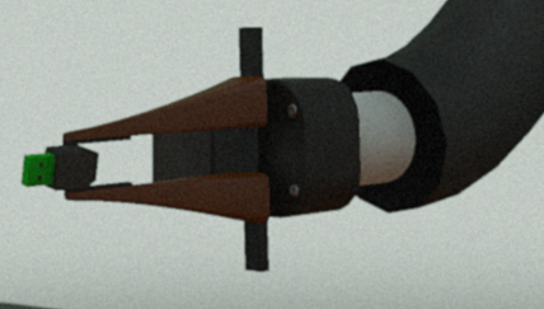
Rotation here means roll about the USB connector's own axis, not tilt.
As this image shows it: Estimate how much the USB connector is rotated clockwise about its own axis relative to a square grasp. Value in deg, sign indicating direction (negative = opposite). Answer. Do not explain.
+12.5
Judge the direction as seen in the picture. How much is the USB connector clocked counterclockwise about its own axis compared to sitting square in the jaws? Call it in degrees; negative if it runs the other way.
-12.5
